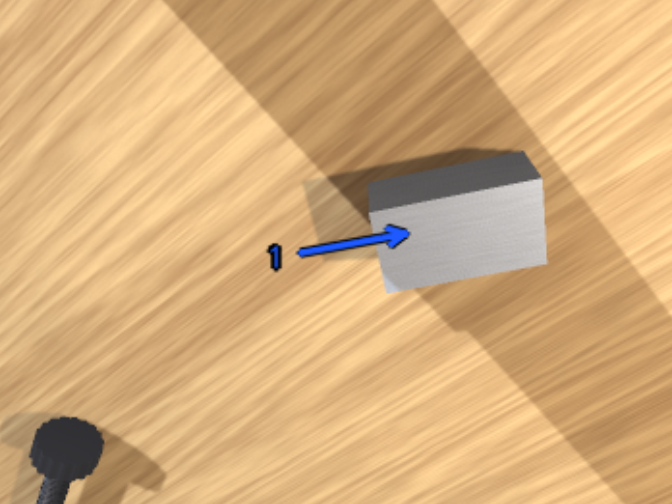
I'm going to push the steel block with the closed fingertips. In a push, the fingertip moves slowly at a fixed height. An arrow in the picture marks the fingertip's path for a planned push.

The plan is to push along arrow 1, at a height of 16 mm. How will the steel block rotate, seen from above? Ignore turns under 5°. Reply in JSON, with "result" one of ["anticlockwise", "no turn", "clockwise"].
{"result": "no turn"}

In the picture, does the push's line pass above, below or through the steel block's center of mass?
Through it

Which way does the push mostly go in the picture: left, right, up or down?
right

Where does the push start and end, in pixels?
From (301, 252) to (404, 233)
